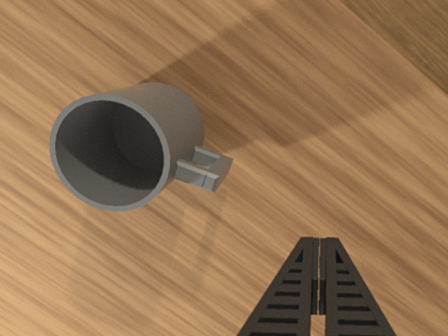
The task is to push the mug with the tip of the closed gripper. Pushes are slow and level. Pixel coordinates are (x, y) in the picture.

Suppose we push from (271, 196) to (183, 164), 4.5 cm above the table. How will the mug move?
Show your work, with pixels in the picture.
In the picture, it goes mostly left.
The center of mass is at (148, 142). Projected to the push's height, it's at (141, 146).
The push's line passes through the center of mass.
Pushing left, through the center of mass, slides it with almost no turn.
Answer: It slides along with almost no turn.
